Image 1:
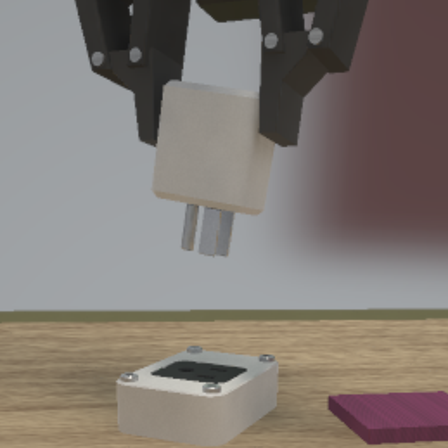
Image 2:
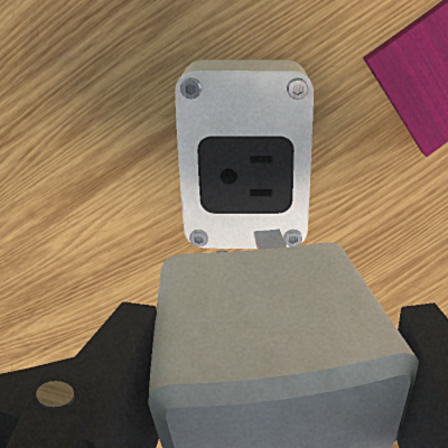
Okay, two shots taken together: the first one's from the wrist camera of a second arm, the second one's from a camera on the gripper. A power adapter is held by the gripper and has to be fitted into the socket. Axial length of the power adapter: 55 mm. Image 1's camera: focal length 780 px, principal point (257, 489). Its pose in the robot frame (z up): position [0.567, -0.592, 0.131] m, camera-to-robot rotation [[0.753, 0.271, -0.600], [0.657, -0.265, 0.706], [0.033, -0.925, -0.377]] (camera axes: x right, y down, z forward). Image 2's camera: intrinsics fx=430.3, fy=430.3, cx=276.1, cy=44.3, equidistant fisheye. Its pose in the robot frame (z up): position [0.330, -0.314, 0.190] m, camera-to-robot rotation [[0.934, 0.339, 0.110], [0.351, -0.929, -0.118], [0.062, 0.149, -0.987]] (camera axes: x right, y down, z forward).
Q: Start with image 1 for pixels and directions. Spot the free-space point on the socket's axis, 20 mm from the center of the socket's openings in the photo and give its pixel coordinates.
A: (200, 320)
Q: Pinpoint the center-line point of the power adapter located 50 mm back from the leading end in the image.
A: (221, 107)
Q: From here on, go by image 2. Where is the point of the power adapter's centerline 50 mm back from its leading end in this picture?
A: (285, 413)
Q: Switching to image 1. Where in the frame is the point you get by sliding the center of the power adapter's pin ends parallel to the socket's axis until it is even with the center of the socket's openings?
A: (200, 371)
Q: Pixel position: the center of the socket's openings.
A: (199, 371)
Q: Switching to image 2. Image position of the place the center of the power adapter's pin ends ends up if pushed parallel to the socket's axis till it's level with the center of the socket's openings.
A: (246, 176)
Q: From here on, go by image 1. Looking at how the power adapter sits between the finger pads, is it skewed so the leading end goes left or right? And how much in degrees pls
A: Left, 11°
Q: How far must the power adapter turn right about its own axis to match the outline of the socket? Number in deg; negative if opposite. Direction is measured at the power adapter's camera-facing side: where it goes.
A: -1
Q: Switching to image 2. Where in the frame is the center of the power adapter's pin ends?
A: (246, 255)
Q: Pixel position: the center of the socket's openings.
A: (246, 176)
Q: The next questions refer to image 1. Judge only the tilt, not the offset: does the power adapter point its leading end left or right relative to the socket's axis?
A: Left
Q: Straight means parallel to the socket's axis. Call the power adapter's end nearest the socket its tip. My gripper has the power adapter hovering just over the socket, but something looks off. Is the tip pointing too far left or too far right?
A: Too far left.
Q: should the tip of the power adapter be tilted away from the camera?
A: yes
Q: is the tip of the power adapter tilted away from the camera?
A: no
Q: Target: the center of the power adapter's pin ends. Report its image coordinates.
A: (201, 252)
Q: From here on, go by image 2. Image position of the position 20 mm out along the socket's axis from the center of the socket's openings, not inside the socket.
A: (245, 205)
